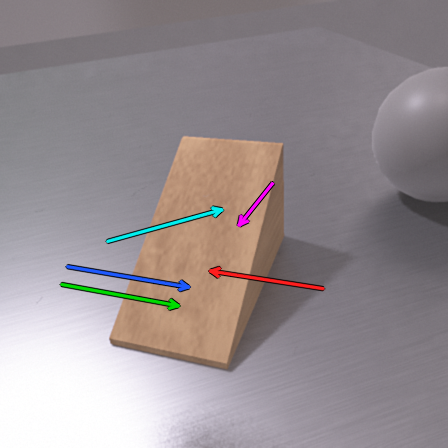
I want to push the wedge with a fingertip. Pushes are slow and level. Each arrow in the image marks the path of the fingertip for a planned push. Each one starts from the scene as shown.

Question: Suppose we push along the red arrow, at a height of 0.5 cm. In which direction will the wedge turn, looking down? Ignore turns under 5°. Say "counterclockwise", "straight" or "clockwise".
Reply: clockwise

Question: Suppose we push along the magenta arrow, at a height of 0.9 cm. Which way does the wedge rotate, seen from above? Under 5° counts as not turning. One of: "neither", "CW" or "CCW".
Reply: neither
